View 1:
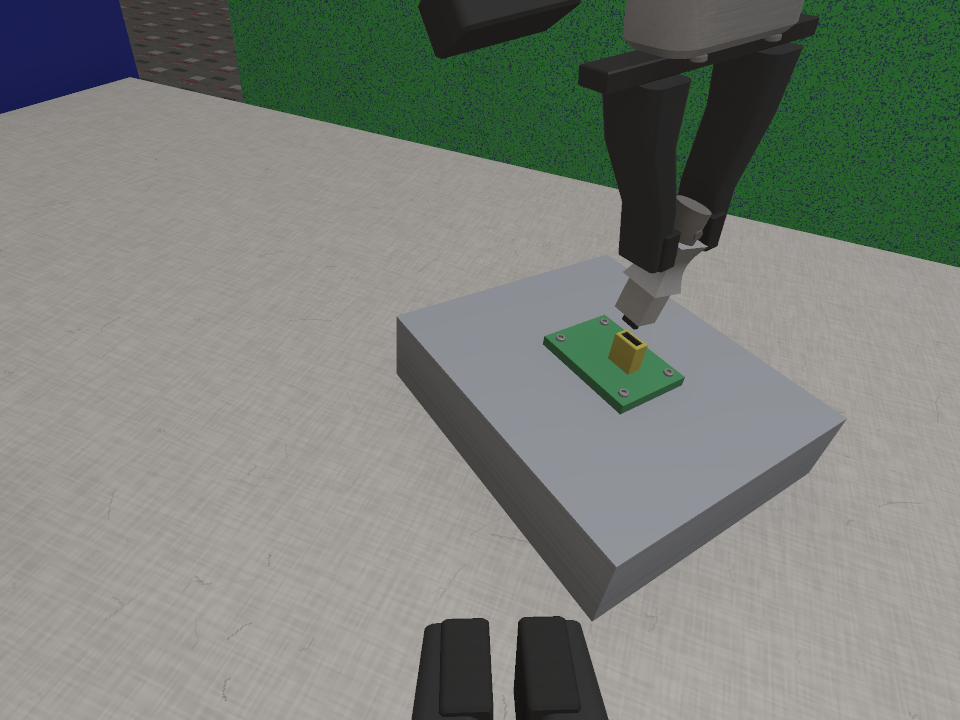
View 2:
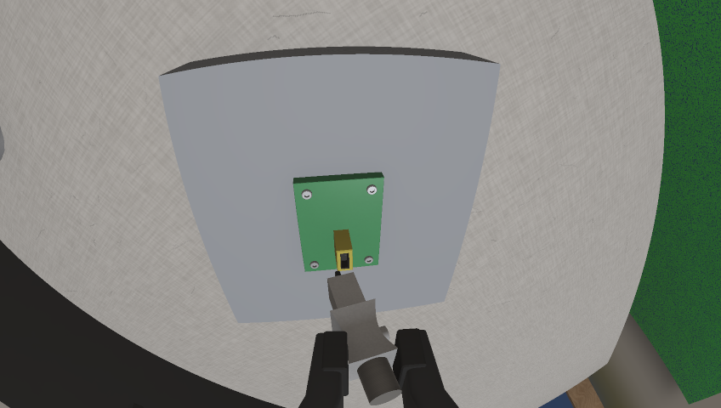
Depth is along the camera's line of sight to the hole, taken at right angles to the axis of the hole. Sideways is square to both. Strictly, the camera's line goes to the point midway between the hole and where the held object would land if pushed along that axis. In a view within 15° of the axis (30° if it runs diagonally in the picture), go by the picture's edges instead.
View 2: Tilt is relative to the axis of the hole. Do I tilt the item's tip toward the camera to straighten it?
No.
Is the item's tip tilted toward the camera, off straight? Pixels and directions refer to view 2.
Yes.
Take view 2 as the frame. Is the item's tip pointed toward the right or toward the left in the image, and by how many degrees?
Toward the left, 9.7°
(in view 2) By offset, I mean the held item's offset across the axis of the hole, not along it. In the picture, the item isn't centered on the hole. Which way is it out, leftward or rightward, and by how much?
Leftward, 4 mm
